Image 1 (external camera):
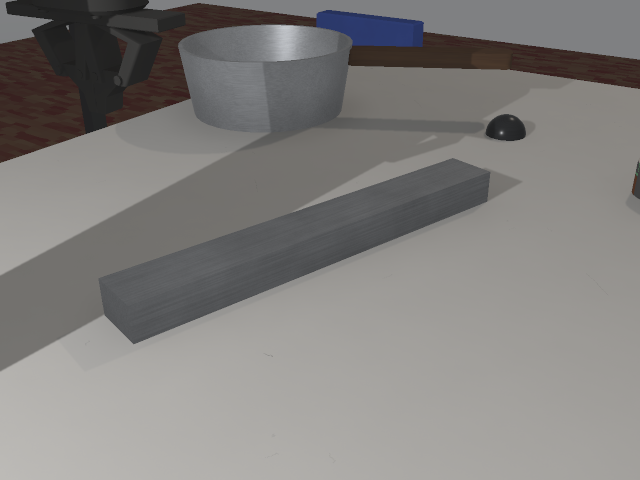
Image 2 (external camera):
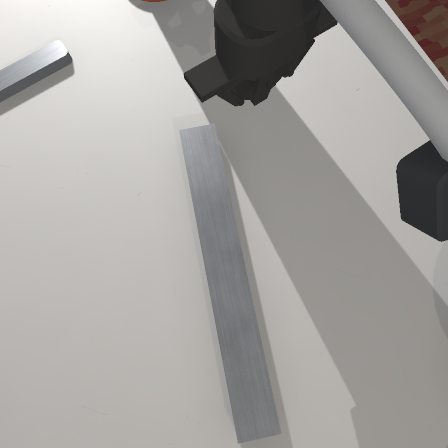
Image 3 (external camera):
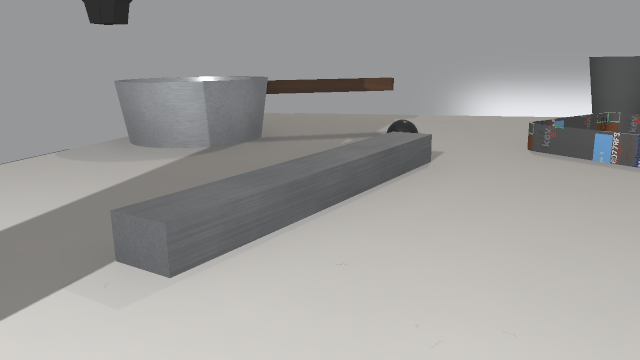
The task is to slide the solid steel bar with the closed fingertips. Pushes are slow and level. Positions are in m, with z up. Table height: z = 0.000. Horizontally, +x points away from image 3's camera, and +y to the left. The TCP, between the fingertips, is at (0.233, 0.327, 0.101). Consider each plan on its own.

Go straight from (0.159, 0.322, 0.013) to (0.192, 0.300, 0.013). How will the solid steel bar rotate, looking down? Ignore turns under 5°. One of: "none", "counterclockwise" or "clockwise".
none

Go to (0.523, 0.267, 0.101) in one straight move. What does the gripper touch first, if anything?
Nothing

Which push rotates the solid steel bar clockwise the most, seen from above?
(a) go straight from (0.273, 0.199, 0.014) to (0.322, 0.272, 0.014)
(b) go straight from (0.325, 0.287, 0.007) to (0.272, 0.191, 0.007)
(a)
